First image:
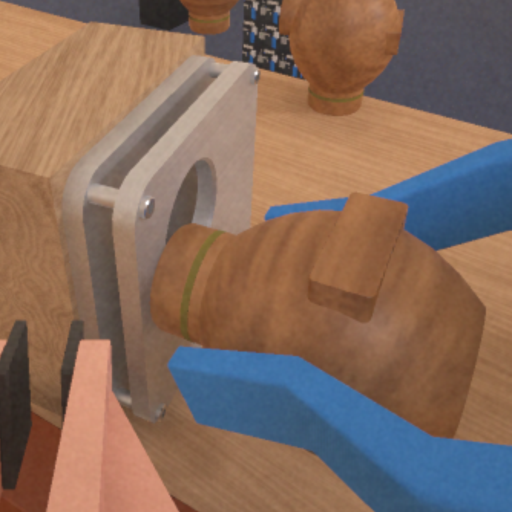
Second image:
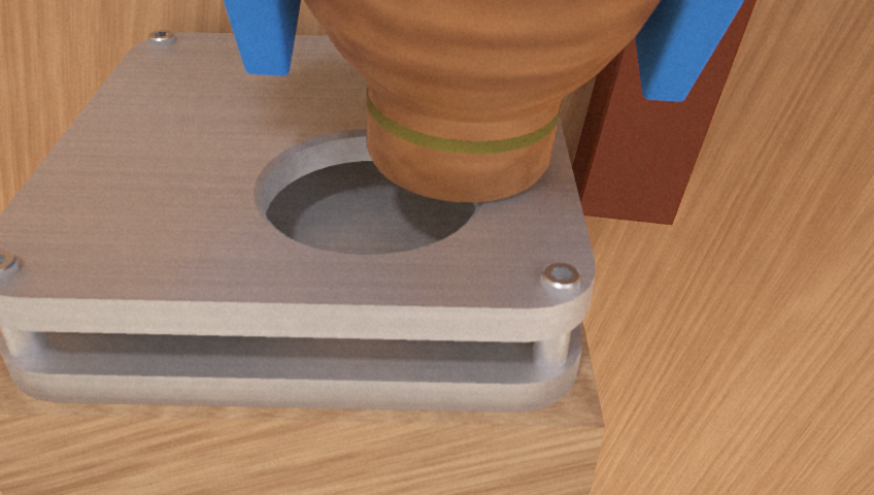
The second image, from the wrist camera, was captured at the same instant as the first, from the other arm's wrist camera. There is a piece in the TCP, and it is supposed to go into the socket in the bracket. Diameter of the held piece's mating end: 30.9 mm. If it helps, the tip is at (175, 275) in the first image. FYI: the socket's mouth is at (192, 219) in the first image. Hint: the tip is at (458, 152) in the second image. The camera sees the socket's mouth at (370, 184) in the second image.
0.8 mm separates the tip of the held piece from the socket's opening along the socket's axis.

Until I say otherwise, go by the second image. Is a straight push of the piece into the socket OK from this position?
Not yet. Tilt the piece's tail end 2 deg left, pivoting on its tip. Move the piece 14.2 mm left and 9.0 mm toward the camera. Then slide it straight in.
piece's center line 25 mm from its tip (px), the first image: (261, 303)
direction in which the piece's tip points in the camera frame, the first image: [-0.86, -0.23, 0.46]
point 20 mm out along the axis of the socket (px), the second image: (367, 67)
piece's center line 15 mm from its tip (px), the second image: (466, 70)
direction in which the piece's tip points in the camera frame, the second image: [-0.07, 0.78, 0.62]
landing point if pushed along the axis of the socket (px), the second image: (457, 156)
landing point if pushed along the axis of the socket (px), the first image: (173, 274)
